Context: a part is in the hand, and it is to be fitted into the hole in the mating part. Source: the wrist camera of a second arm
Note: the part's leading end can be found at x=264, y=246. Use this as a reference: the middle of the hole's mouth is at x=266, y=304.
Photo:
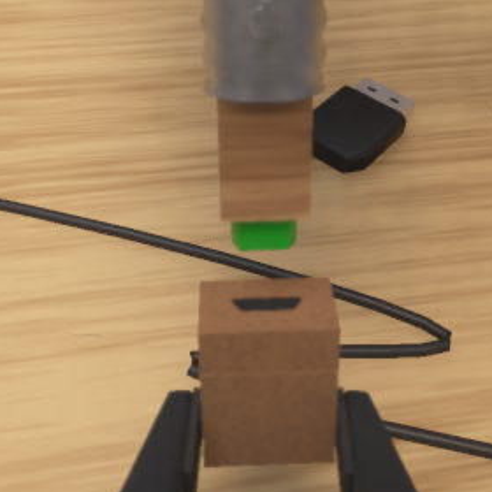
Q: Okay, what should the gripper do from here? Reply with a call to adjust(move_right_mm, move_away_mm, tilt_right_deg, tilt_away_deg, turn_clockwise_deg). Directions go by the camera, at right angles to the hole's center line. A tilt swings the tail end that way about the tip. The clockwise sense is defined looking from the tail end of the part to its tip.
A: adjust(0.3, 0.0, 0, 0, 0)
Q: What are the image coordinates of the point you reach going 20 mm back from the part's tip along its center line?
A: x=264, y=106
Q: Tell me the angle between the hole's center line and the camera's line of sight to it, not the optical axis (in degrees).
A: 54
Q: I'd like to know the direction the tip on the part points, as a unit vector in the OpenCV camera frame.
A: [0.00, 0.91, 0.41]
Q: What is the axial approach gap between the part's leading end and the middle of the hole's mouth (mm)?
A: 9
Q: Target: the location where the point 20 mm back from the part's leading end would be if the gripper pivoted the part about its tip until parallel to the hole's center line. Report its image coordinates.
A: x=264, y=106
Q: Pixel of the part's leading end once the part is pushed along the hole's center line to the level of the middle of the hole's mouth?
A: x=264, y=304
